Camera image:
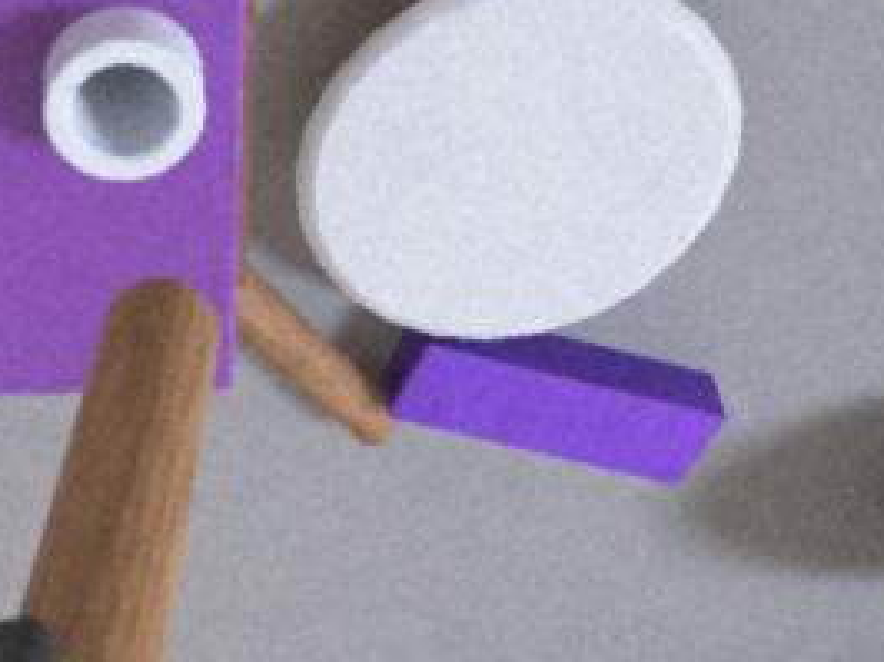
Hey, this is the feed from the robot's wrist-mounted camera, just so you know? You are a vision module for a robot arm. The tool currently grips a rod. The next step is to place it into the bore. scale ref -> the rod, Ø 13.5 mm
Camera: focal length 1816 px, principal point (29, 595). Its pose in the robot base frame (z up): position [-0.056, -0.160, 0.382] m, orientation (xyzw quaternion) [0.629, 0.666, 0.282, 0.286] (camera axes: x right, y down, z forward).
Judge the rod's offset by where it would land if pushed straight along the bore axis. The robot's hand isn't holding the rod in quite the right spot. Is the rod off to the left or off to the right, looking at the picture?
It's off to the right.
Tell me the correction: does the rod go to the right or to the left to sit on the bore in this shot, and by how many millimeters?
To the left, 3.9 millimeters
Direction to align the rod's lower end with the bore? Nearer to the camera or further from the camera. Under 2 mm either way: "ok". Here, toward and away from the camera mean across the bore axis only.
ok
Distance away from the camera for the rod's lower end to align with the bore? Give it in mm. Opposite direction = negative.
0.7
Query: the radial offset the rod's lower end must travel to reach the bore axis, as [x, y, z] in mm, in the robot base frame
[1.2, -3.8, 0.0]
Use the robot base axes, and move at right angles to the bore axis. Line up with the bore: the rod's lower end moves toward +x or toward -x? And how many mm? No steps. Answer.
1.2 mm +x
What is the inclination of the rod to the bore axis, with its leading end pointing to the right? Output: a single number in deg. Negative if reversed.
7
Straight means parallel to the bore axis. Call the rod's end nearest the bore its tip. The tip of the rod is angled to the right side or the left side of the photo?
It is angled to the right side.
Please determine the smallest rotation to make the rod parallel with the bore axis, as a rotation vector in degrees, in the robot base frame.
[-9, 11, 0]
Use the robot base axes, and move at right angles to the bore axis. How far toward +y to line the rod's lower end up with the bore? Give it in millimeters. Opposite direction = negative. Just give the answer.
-3.8
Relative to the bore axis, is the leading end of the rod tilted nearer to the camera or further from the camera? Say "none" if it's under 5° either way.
Further
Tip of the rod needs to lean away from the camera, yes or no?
No
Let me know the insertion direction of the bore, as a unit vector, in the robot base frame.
[0.00, 0.00, -1.00]
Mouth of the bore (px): (123, 113)
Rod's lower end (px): (161, 331)
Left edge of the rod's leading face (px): (103, 330)
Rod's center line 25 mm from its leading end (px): (135, 443)
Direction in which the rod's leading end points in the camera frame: [0.16, -0.58, 0.80]
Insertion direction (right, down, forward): [0.03, -0.73, 0.68]
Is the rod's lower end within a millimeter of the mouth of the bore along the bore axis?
No
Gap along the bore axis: 46.5 mm
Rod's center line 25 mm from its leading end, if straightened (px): (166, 483)
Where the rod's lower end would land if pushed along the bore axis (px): (153, 107)
